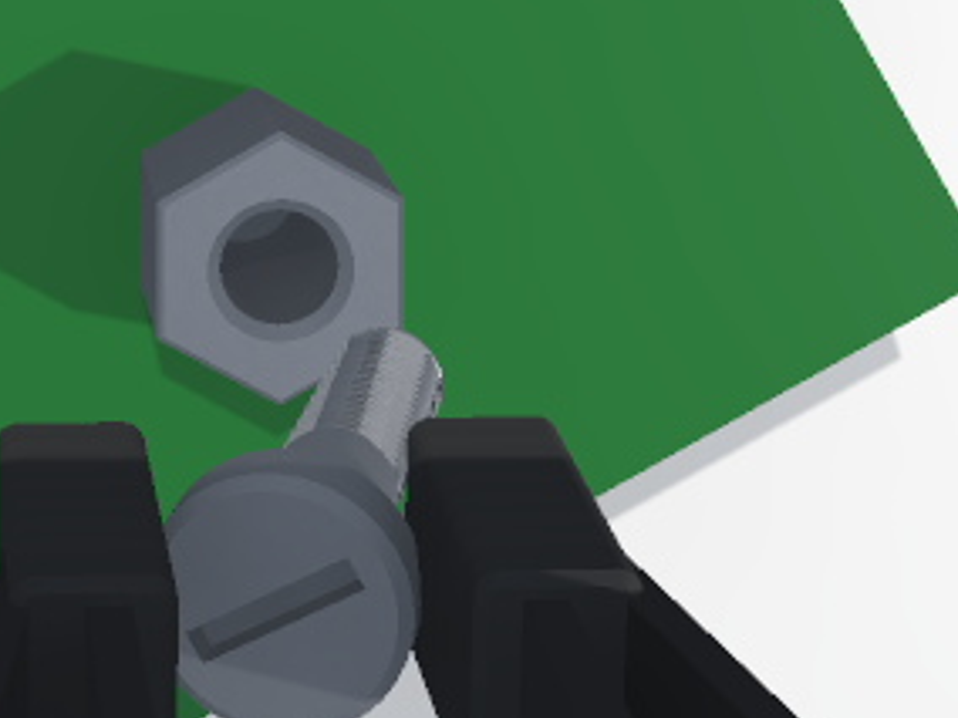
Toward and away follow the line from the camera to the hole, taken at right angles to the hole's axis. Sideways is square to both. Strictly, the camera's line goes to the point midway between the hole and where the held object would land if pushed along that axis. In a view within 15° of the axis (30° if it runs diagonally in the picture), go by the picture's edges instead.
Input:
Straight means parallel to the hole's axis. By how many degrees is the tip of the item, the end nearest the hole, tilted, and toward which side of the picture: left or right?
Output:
15° to the right
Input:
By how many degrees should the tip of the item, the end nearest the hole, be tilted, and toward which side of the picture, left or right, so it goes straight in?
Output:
15° to the left
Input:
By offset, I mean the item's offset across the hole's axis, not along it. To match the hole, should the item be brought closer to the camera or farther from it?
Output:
Farther
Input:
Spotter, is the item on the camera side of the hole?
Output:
Yes
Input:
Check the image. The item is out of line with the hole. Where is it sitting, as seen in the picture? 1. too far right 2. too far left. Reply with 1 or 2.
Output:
1
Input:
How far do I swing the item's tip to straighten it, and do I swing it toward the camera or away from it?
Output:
9°, toward the camera
